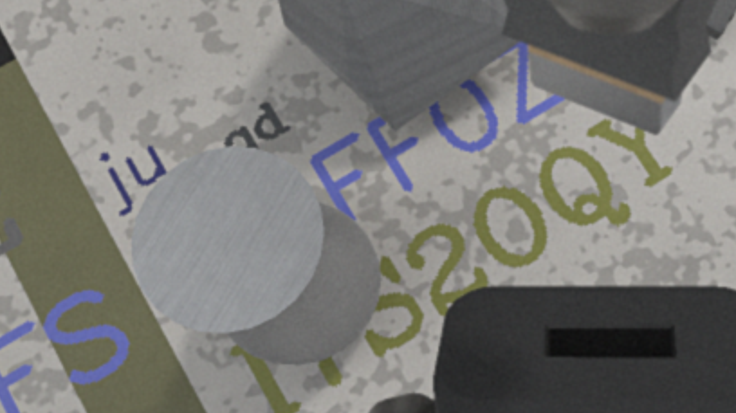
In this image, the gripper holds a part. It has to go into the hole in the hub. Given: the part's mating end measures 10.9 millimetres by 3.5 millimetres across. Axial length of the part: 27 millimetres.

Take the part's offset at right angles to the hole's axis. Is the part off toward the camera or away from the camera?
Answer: toward the camera
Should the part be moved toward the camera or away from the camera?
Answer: away from the camera
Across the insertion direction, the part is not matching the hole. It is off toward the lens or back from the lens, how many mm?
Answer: Toward the lens, 2.0 mm.
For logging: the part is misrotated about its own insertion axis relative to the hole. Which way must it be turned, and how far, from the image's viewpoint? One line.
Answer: counterclockwise 29 degrees
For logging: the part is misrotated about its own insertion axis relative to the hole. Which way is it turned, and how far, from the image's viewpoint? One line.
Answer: clockwise 29 degrees
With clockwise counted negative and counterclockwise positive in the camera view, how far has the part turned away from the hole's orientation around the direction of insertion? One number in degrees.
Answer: -29°
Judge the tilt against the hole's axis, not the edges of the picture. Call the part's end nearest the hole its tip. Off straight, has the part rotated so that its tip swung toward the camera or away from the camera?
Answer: Away from the camera
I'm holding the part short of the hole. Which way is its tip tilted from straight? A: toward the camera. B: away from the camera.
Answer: B
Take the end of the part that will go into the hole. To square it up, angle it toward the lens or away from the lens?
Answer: Toward the lens
